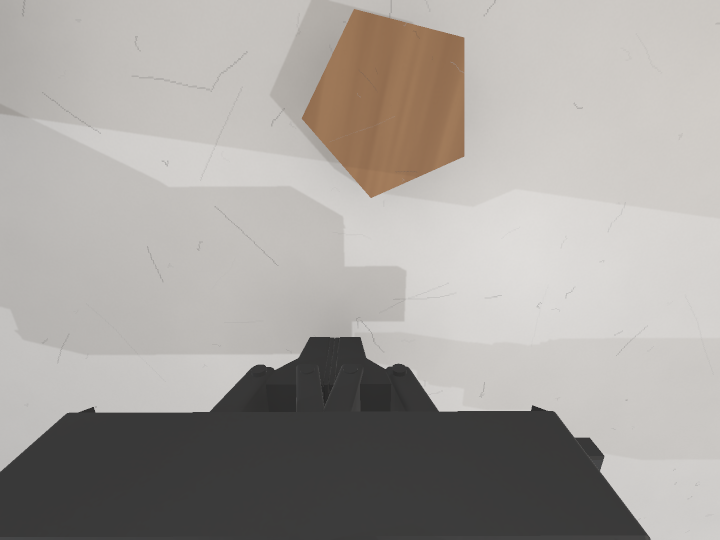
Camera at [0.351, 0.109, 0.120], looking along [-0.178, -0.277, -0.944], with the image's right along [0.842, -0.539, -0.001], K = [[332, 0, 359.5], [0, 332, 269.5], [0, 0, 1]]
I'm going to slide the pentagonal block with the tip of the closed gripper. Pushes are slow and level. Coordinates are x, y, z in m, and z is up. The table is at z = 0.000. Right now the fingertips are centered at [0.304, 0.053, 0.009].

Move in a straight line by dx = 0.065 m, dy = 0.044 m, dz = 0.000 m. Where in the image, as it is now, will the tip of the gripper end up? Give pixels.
[428, 152]

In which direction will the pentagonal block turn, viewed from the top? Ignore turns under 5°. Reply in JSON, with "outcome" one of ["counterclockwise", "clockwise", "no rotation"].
{"outcome": "counterclockwise"}
